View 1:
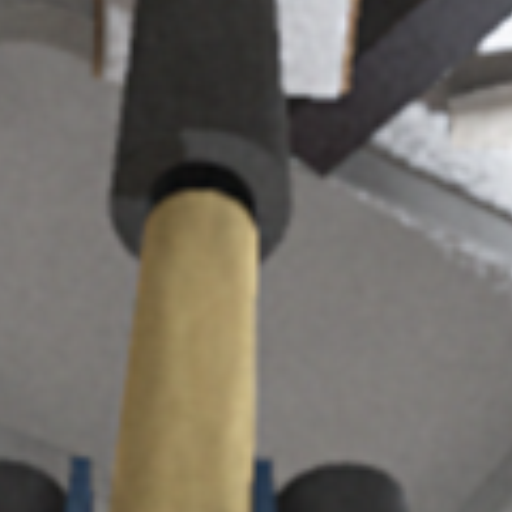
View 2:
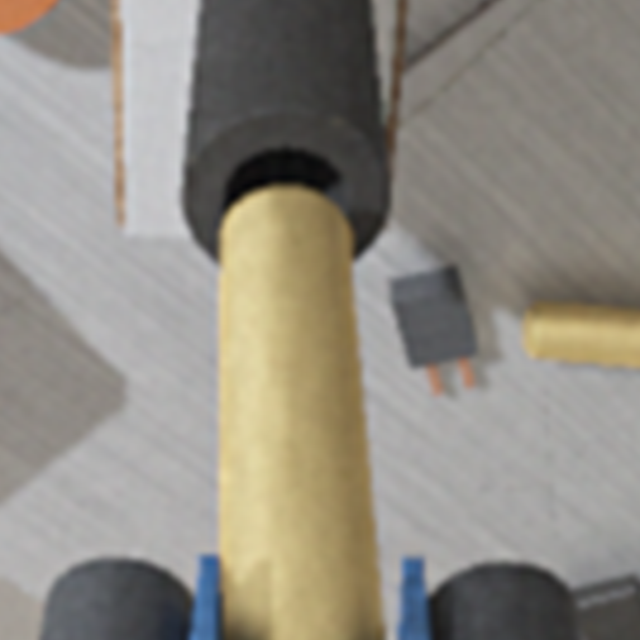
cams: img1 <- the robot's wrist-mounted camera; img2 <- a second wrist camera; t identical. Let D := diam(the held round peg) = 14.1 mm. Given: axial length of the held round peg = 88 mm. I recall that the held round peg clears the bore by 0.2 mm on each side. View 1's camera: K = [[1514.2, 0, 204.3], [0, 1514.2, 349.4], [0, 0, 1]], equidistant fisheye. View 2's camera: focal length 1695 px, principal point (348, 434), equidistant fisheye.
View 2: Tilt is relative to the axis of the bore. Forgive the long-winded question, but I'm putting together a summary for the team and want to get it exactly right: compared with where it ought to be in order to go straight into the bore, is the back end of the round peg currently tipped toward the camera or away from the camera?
Away

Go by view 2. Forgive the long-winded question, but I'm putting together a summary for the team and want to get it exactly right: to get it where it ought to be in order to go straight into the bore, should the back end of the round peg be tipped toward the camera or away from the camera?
Toward

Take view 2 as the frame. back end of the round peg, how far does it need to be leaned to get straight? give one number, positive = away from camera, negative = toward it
-2°
